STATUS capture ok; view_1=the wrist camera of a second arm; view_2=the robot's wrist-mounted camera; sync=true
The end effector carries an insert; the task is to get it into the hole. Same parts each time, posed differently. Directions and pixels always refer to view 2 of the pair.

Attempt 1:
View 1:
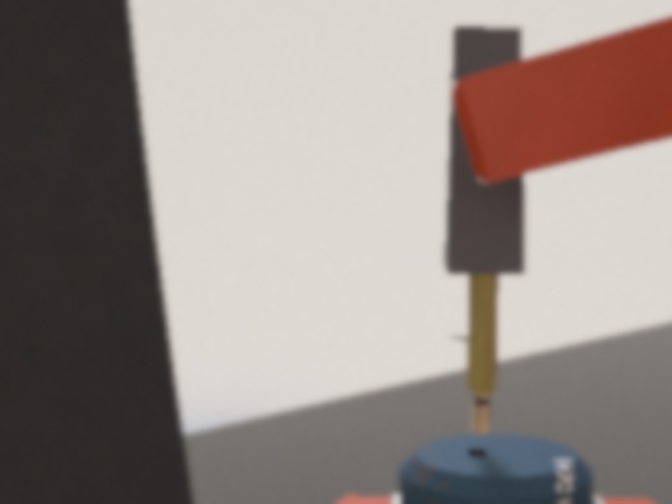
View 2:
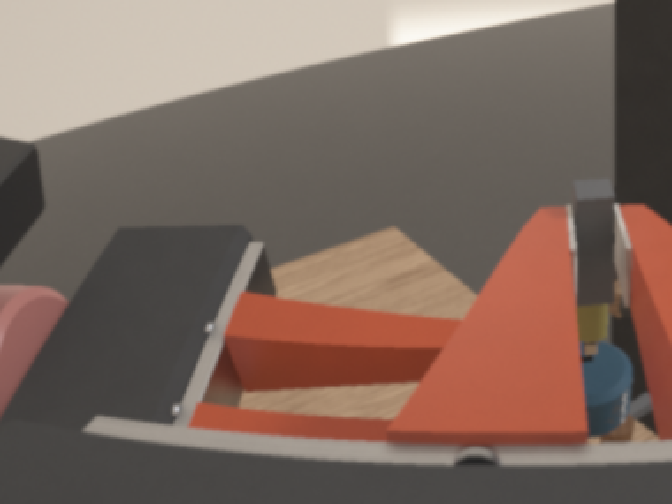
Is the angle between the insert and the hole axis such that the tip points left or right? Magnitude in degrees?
0 deg

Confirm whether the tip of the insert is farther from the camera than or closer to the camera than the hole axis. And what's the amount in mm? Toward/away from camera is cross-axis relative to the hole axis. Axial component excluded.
0.3 mm closer

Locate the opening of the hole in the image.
[586, 358]

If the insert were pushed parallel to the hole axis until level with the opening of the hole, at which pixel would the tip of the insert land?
[589, 359]

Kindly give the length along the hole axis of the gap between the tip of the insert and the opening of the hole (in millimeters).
2.9

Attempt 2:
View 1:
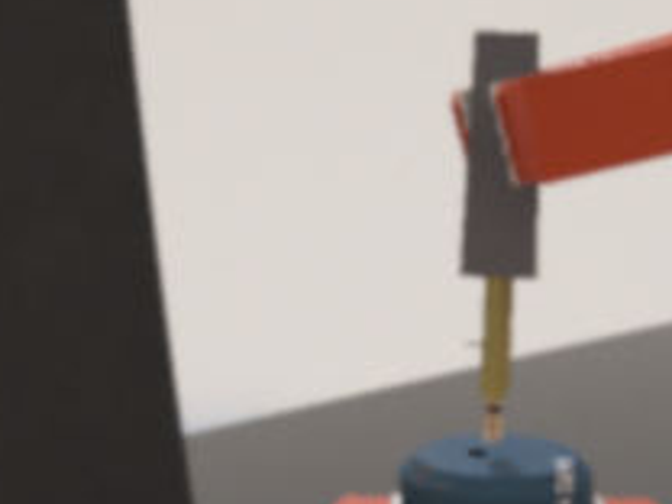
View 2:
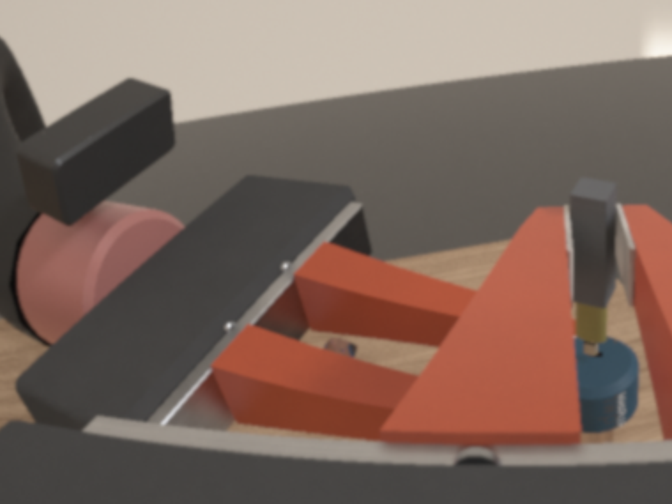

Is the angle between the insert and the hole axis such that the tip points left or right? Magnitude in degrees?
3 deg left

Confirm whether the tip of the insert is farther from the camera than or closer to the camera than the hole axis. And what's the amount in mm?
1.6 mm closer

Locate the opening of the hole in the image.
[595, 354]

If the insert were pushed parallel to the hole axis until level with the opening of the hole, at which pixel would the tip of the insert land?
[590, 358]

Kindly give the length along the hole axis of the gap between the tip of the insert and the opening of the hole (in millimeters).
2.2
